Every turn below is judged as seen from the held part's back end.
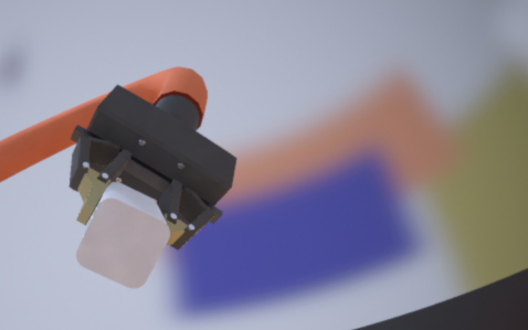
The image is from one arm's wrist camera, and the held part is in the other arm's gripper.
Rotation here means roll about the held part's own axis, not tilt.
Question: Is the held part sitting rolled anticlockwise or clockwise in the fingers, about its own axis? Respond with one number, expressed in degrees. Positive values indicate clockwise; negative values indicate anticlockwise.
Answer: 4
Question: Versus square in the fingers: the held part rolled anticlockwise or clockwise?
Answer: clockwise
